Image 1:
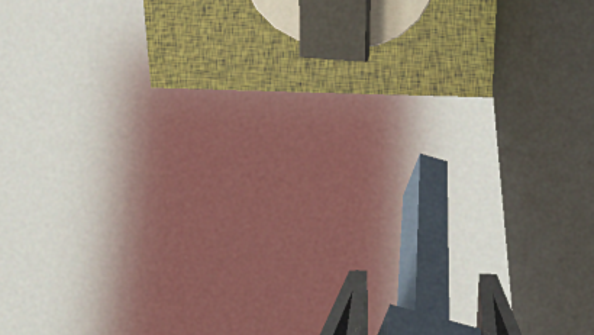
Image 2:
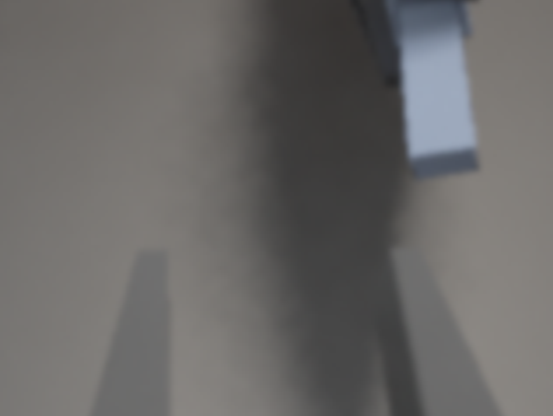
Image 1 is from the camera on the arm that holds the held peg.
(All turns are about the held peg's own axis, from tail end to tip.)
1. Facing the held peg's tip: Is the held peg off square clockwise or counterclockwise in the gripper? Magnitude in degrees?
17° counterclockwise

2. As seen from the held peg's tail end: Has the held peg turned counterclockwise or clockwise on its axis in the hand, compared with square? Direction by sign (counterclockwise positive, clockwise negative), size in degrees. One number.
-17

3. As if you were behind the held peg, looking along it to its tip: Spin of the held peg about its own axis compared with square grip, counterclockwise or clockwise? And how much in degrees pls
17° clockwise

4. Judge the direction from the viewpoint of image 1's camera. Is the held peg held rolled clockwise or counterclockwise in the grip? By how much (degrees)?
17° clockwise
